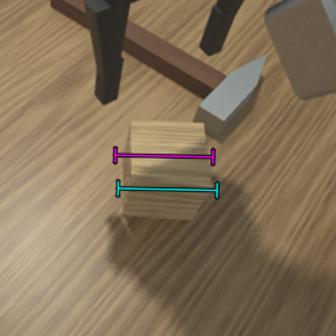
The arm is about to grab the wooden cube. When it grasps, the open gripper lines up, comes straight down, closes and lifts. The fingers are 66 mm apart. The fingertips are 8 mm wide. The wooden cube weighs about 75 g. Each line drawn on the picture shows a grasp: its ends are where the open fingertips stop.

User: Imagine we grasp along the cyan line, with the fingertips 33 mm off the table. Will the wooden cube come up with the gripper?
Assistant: Yes
